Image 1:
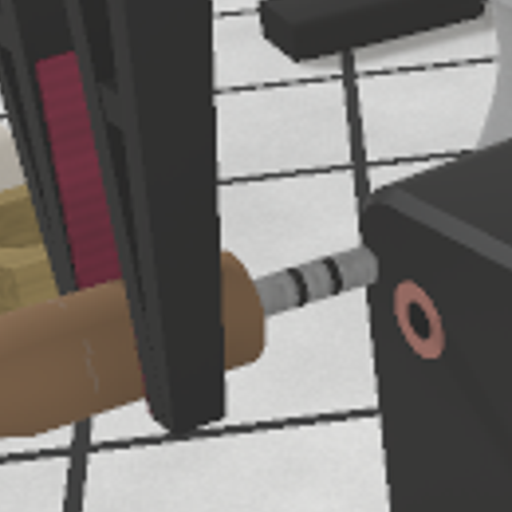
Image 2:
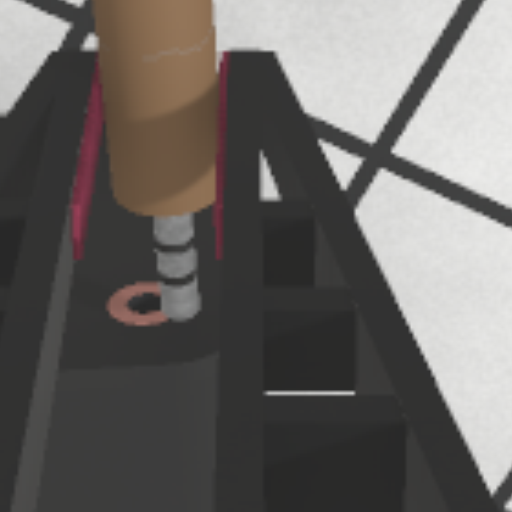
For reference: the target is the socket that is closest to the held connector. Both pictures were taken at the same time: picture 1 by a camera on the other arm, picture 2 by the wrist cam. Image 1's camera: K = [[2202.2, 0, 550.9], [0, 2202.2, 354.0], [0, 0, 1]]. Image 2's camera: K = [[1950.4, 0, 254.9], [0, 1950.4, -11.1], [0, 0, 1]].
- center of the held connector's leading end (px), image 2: [181, 312]
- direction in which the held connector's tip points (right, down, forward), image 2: [0.06, 0.89, 0.46]
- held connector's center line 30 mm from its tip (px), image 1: [65, 360]
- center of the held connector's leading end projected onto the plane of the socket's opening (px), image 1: [390, 255]
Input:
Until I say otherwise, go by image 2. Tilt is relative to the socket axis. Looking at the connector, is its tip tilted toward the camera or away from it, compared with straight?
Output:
away
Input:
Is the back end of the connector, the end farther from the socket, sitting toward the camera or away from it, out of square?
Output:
Toward the camera
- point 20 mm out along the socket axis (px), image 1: [226, 401]
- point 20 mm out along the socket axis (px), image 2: [130, 116]
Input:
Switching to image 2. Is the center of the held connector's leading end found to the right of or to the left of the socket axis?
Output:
right
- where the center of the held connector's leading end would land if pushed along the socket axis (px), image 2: [182, 332]
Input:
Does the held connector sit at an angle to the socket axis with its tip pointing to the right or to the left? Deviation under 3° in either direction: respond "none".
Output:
none
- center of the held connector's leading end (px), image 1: [370, 263]
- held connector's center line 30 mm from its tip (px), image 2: [155, 27]
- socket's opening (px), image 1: [419, 320]
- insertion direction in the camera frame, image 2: [0.05, 0.92, 0.39]
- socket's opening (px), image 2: [146, 303]
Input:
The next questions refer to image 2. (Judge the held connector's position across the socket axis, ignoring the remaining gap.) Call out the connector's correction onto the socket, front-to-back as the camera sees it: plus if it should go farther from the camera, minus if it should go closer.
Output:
+6 mm
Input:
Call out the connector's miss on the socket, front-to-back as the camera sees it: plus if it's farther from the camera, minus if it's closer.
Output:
-6 mm
